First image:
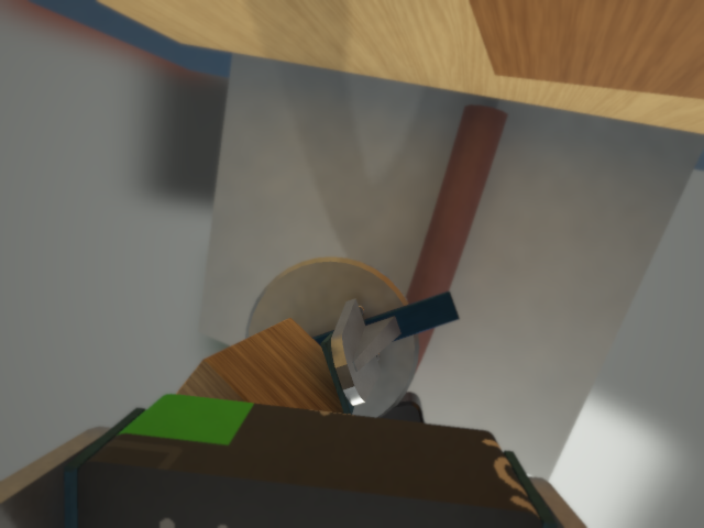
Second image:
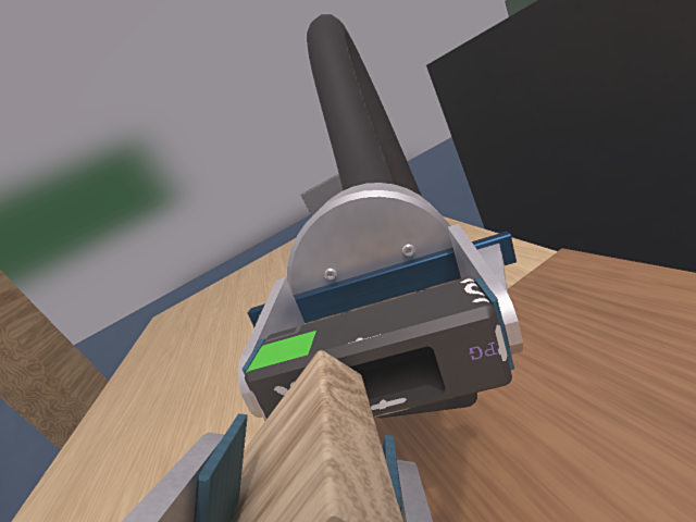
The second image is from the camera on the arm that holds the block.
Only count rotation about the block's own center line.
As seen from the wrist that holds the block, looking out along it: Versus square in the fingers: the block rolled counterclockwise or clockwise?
Clockwise
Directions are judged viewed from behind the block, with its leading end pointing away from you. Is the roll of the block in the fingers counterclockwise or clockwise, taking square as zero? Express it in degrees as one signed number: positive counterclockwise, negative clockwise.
-29.0
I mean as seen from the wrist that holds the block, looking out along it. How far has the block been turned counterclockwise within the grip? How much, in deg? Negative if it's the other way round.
-29.0
